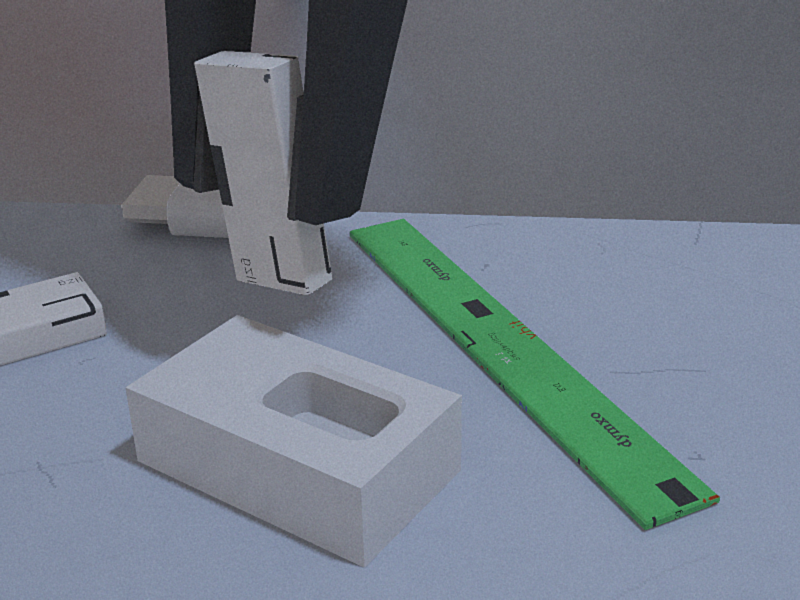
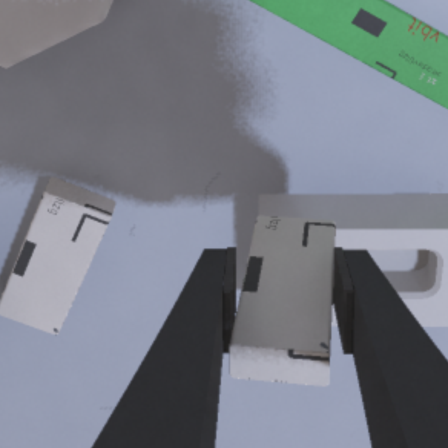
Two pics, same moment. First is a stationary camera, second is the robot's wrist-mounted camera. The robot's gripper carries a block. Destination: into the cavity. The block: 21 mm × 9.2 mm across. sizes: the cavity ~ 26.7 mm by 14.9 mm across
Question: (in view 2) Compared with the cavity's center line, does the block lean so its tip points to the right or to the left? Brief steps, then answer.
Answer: Tip at (295, 232)
30 mm back along its center line: (286, 306)
If it were straight, that would be at (301, 306)
The difference has a component of 14.5 px to the left
At about 4.34 px/mm, that's 14.5 / 4.34 = 3.3 mm
Its tail end leans asin(3.3 / 30) = 6° that way, so its tip points to the right
=> Right
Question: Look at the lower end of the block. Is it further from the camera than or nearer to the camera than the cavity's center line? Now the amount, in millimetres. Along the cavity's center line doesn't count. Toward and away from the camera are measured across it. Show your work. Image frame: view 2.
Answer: View 2: tip at (295, 232), cavity at (390, 274)
View 1: tip at (284, 279), cavity at (329, 399)
Let g be the gap along the axis, d the offset away from view 2's camera, and s the offset to the right in view 2
s ≈ -23.7 mm
In view 2 it looks -15.5 mm out along the axis: 0.62 g + 0.78 d + 0.07 s = -15.5
In view 1 it looks 26.8 mm out along the axis: 0.82 g - 0.5 d - 0.28 s = 26.8
Solving: g = 9.3 mm, d = -25.1 mm
=> Nearer, 25.1 mm
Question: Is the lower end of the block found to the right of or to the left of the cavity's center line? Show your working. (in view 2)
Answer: Tip at (295, 232), cavity at (390, 274)
Gap along the axis ≈ 9.4 mm
Pushed straight in, it lands at (294, 212)
Its miss has a component of 84.8 px to the left
Scale that way ≈ 3.58 px/mm
Offset = 84.8 / 3.58 = 23.7 mm
=> Left
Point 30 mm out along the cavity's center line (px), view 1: (321, 265)
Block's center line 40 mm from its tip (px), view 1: (253, 102)
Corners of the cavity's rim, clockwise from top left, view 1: (253, 397), (300, 362), (406, 402), (362, 440)
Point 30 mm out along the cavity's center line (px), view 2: (408, 348)
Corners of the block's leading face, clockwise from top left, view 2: (256, 214), (336, 220), (335, 249), (256, 244)
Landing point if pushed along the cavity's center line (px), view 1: (287, 316)
